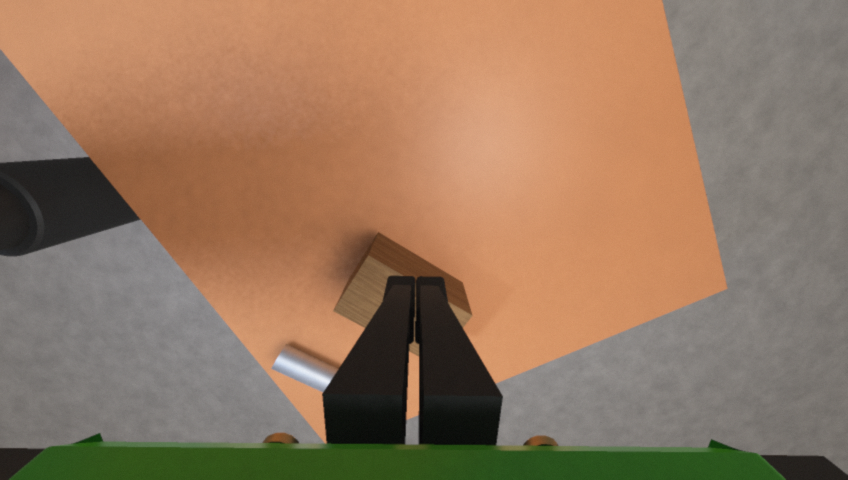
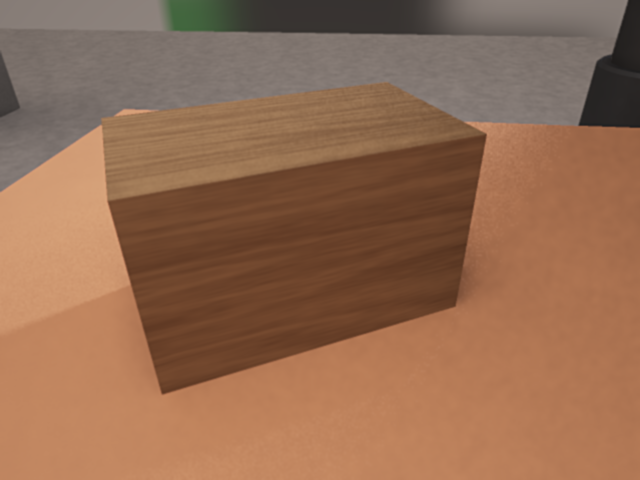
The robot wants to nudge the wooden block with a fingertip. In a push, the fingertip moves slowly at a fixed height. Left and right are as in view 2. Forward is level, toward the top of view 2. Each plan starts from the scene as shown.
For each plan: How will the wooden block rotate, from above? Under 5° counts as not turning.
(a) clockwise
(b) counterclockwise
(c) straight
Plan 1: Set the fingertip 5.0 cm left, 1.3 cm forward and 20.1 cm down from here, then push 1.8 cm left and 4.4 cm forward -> c
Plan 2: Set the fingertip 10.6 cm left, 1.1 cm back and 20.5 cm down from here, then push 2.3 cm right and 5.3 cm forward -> a
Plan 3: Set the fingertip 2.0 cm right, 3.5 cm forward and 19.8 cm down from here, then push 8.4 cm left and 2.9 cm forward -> b
